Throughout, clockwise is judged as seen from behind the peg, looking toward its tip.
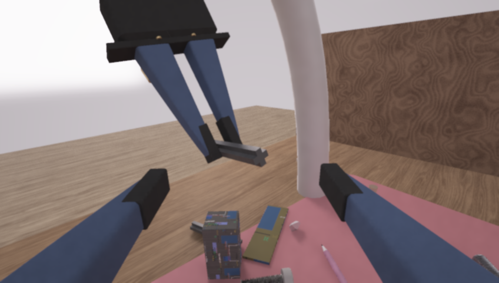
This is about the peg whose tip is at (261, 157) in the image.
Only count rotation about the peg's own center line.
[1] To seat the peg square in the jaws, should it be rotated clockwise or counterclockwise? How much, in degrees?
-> 9 degrees counterclockwise
